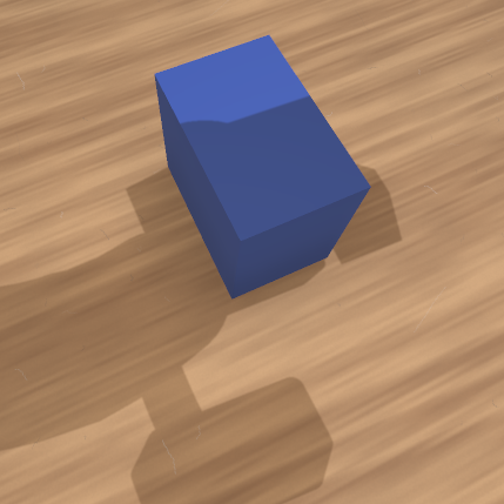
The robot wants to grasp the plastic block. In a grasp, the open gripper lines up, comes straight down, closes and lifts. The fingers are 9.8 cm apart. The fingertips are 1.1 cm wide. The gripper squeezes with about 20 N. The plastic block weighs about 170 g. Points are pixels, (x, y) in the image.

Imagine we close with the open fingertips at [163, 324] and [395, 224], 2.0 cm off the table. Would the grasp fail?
No
